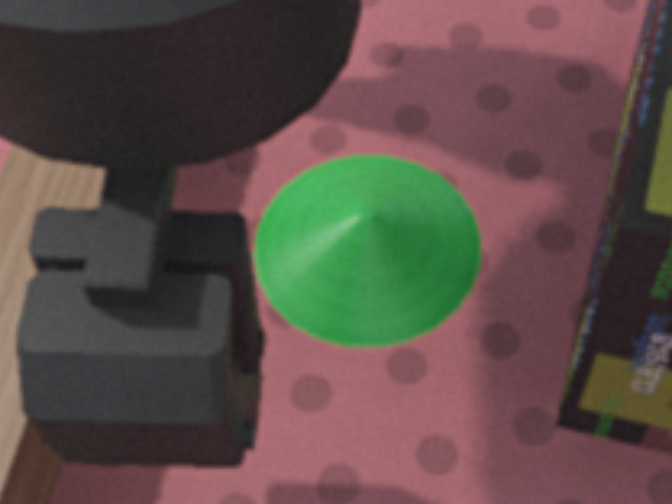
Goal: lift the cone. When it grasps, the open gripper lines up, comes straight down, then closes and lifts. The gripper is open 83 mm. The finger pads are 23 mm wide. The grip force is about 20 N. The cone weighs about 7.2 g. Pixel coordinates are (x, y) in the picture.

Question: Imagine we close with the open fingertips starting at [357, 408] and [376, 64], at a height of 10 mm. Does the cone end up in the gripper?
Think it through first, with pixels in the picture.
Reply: Way in: clear.
The fingers overlap it by 3 mm from their tips.
They meet a corner or a slope.
That's too steep for friction to hold.
Answer: No
